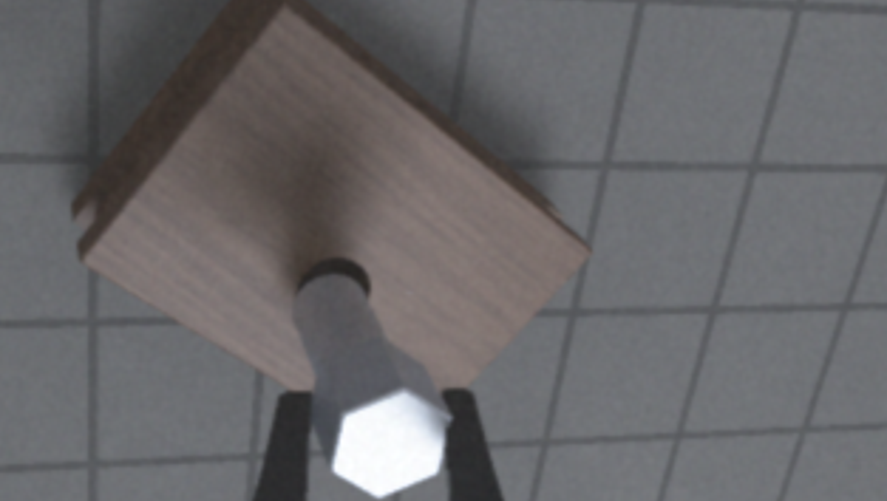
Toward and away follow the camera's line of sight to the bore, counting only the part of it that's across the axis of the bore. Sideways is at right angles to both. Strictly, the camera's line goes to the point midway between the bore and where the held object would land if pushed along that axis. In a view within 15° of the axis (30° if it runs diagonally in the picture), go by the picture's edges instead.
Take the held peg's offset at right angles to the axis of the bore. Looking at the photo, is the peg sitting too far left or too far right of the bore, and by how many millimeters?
Too far left, 2.0 mm
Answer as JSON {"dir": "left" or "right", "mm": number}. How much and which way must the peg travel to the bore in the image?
{"dir": "right", "mm": 2.0}
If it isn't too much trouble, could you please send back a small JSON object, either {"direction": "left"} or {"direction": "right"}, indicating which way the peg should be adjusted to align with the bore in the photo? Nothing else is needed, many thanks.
{"direction": "right"}
